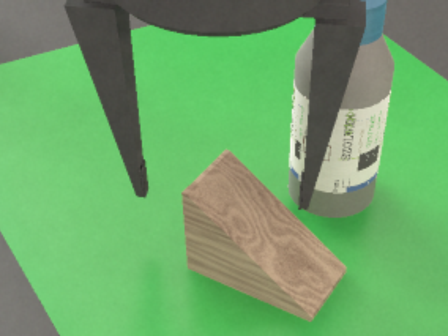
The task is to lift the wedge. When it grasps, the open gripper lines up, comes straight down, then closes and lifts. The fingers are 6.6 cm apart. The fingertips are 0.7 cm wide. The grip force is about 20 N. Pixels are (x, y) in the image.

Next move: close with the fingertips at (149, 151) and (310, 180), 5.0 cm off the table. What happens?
The fingers miss it, and close on air.
